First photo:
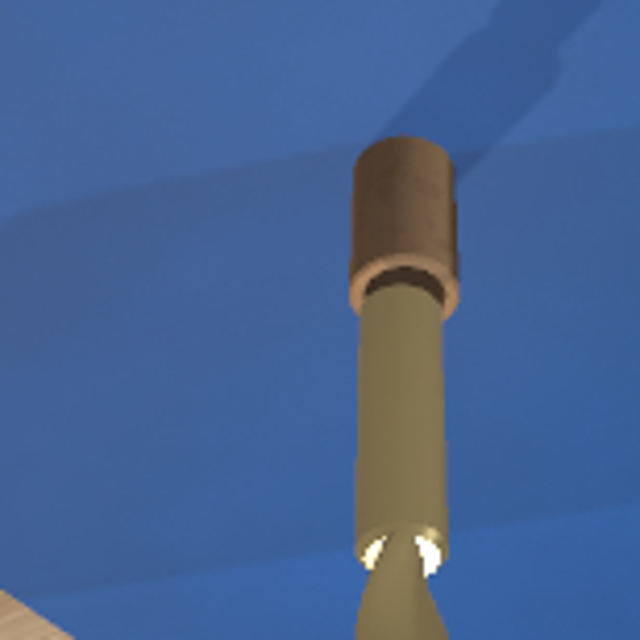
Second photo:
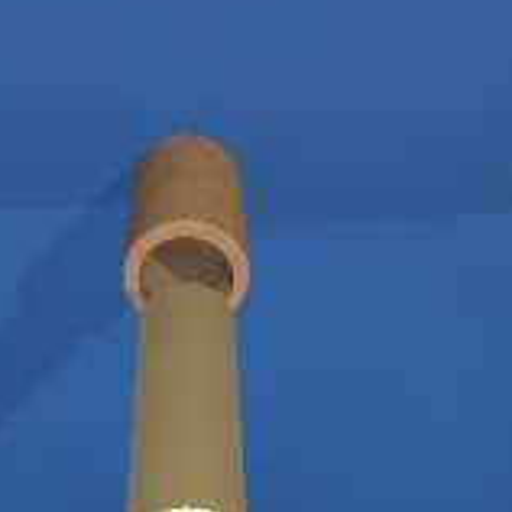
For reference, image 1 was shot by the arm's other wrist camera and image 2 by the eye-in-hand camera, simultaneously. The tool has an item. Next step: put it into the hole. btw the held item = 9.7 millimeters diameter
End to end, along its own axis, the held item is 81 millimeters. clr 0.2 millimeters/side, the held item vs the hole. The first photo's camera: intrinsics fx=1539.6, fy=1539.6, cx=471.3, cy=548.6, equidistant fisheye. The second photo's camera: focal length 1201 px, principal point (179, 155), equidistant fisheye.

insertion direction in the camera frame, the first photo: [-0.03, -0.81, 0.59]
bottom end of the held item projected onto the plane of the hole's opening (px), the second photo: (187, 297)
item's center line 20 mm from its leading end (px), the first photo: (401, 438)
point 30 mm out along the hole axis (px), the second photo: (184, 456)
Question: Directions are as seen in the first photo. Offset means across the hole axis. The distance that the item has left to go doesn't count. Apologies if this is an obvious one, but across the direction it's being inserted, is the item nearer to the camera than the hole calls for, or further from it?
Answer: nearer
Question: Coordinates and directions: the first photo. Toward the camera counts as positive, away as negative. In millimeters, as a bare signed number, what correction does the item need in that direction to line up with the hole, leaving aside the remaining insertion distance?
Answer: -2.2
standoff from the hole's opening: 0.0043 m
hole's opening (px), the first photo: (404, 296)
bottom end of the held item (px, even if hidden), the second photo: (187, 318)
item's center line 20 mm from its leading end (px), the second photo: (186, 437)
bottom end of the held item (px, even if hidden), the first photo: (400, 308)
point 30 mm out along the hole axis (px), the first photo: (406, 491)
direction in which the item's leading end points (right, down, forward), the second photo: [0.01, -0.41, 0.91]
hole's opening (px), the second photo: (185, 278)
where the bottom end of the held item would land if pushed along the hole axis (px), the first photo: (400, 283)
